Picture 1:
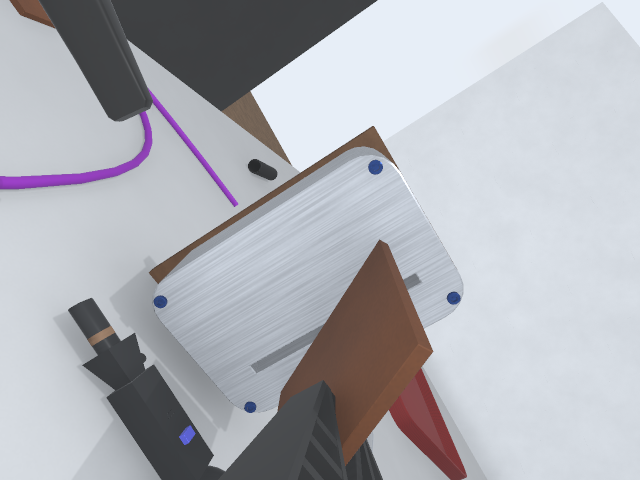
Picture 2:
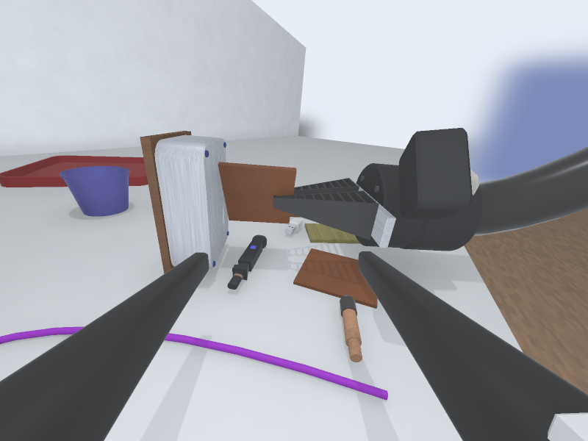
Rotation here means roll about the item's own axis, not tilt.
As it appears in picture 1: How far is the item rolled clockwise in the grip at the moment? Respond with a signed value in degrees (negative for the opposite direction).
-27.7
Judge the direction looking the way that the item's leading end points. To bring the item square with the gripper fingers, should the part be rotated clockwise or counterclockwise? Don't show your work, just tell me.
Clockwise
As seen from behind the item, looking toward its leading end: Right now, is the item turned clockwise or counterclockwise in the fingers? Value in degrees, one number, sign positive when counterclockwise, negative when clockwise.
27.7
